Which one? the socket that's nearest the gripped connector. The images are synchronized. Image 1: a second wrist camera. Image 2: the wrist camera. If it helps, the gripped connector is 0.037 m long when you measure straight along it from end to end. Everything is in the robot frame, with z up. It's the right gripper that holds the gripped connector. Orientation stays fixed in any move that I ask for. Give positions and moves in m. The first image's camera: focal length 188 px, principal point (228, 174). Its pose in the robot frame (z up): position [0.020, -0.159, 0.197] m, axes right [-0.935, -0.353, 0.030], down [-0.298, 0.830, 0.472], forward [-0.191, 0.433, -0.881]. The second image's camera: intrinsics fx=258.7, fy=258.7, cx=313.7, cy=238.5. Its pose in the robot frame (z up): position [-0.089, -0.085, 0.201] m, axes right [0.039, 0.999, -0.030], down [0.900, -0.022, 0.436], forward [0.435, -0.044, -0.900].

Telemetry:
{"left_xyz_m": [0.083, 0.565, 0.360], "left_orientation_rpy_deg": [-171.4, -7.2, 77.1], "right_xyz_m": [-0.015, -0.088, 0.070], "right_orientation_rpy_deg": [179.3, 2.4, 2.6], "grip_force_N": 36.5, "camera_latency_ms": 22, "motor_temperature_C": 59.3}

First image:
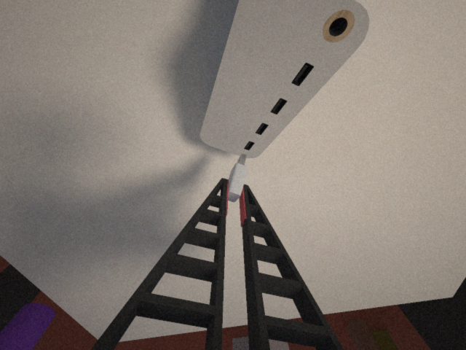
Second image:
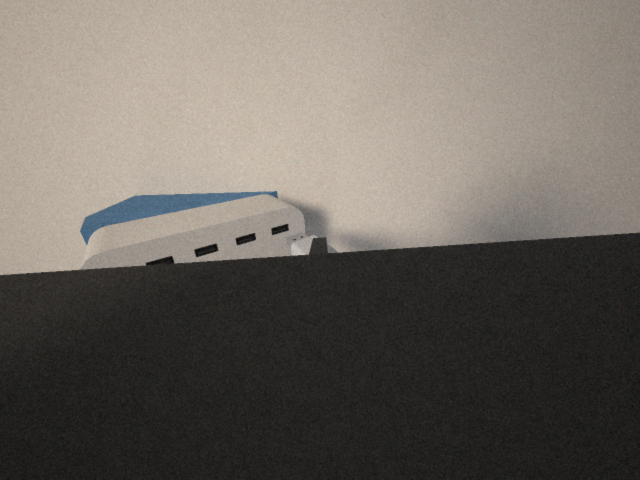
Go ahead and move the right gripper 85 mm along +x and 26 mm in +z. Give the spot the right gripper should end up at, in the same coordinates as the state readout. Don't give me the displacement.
[0.070, -0.088, 0.096]

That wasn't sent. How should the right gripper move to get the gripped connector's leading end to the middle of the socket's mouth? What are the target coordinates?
[-0.018, -0.098, 0.063]

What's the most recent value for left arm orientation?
[-171.4, -7.2, 77.1]
